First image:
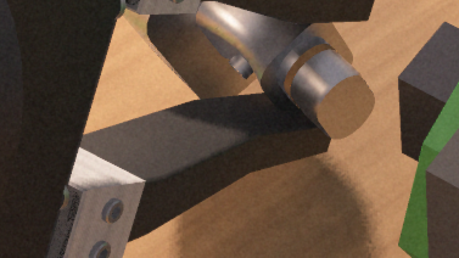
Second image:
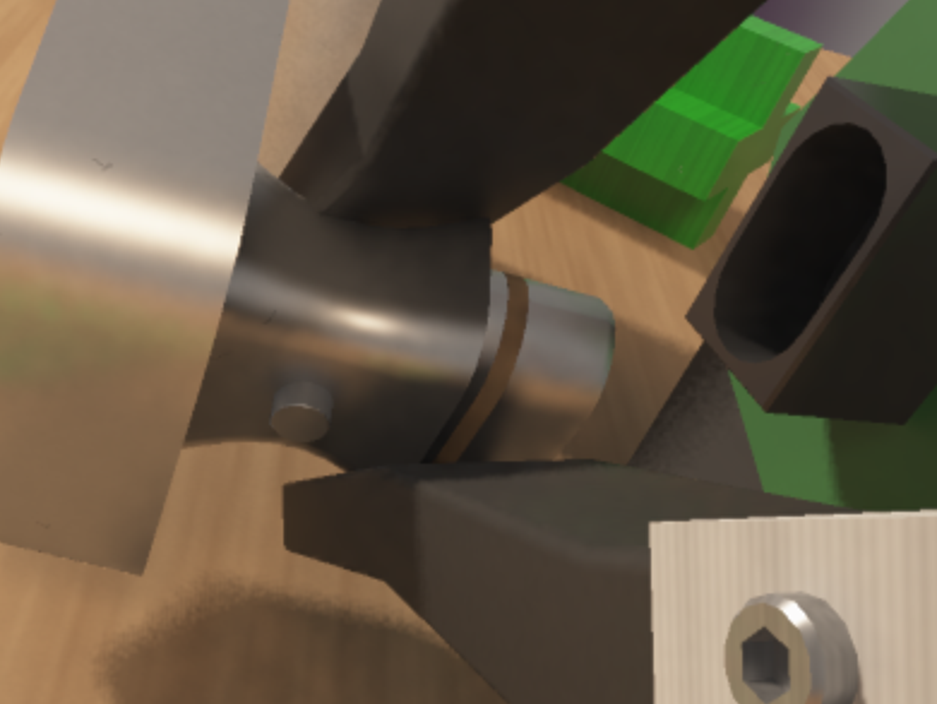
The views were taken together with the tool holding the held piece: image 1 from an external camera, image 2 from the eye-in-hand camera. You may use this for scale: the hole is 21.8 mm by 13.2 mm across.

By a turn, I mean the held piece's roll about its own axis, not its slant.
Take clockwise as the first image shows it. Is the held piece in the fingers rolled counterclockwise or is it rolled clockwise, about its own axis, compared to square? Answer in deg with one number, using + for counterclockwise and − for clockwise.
-31
